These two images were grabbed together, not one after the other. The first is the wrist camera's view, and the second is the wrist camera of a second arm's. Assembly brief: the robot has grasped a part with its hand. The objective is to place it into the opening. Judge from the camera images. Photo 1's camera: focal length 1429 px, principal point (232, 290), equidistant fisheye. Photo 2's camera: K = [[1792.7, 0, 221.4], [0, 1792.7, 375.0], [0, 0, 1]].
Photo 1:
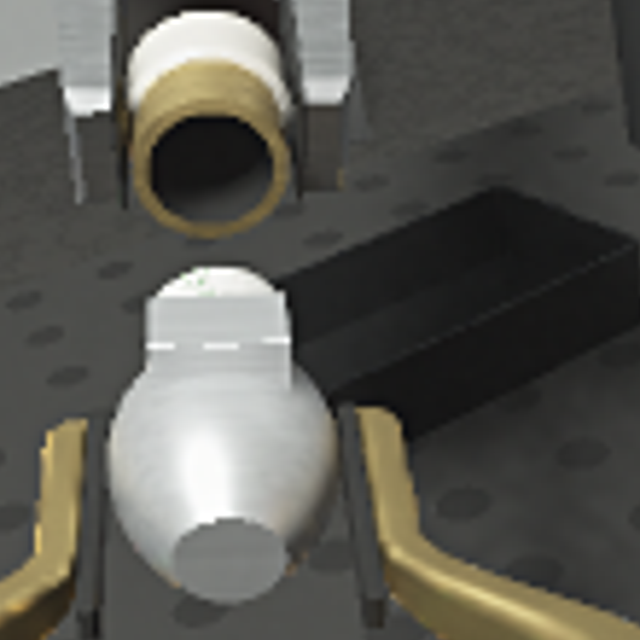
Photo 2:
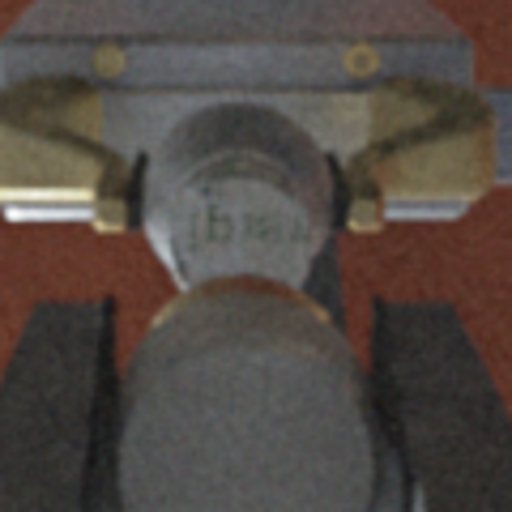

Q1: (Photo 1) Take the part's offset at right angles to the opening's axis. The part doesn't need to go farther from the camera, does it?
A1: No, it doesn't.
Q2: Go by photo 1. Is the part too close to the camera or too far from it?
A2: Too far
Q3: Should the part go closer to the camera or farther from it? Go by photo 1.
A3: Closer
